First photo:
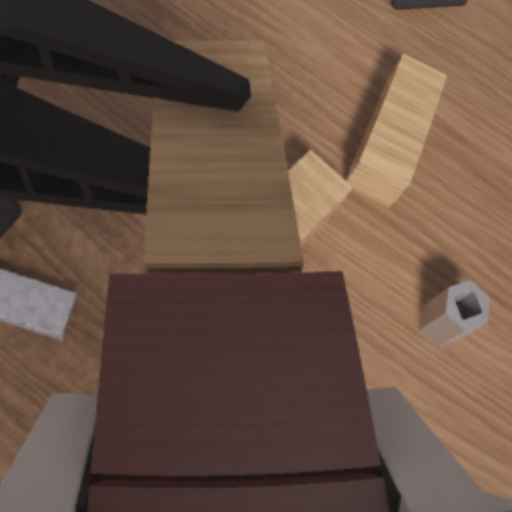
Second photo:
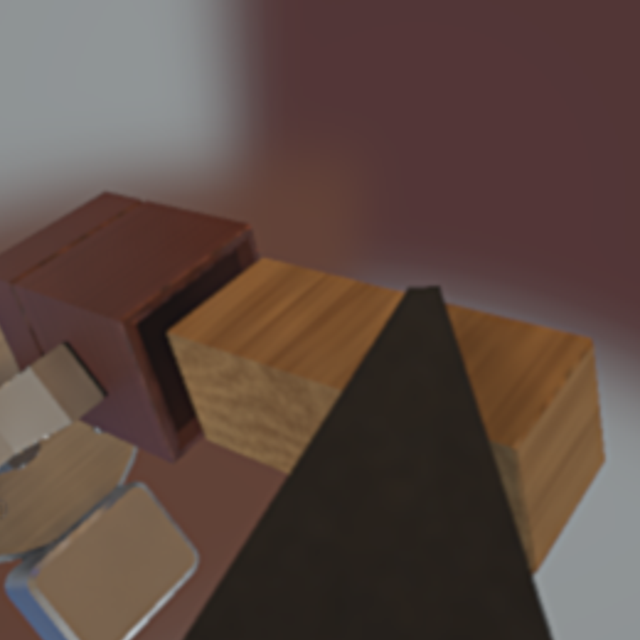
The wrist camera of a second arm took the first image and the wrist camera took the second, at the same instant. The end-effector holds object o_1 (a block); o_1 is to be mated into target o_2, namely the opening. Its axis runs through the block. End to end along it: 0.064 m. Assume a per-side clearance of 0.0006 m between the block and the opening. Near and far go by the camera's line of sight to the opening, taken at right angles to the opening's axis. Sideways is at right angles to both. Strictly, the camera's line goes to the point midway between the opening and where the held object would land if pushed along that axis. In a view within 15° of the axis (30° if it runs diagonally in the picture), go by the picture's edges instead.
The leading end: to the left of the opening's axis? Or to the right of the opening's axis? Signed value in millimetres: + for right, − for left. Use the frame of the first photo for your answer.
0.0

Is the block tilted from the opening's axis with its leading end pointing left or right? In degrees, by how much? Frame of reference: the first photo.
0.0 deg

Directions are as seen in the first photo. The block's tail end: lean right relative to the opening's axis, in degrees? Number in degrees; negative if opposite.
0.0

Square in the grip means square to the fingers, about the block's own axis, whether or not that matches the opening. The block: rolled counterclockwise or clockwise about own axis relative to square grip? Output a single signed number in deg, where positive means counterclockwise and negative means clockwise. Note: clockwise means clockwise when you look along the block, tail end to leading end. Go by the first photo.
8.3
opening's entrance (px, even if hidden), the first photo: (222, 338)
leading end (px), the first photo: (221, 314)
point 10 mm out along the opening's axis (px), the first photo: (220, 288)
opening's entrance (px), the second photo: (214, 342)
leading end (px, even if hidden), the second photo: (233, 346)
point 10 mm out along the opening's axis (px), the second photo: (254, 355)
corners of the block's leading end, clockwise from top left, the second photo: (168, 332), (260, 260), (289, 358), (206, 434)
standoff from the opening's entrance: 5.0 mm
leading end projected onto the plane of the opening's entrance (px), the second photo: (213, 339)
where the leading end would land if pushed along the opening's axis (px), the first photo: (222, 340)

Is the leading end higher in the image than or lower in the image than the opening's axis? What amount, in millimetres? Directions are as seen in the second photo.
higher, 0.4 mm
